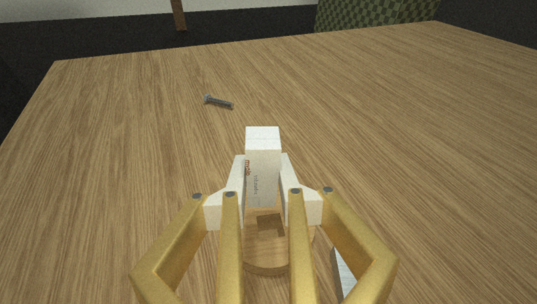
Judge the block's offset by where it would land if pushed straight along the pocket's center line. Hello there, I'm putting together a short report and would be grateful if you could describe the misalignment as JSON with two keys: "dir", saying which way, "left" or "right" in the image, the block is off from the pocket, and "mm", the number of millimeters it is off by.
{"dir": "left", "mm": 8.3}

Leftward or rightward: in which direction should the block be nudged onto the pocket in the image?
Rightward

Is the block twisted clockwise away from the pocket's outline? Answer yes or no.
Yes

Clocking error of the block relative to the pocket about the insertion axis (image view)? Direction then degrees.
CW 7 deg

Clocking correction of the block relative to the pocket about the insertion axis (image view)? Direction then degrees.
CCW 7 deg

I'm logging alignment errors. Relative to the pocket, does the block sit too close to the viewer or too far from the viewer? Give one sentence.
It sits too far from the viewer.

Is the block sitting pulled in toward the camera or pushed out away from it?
Pushed out away from the camera, 5.7 mm.

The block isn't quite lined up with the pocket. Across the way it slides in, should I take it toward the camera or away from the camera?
toward
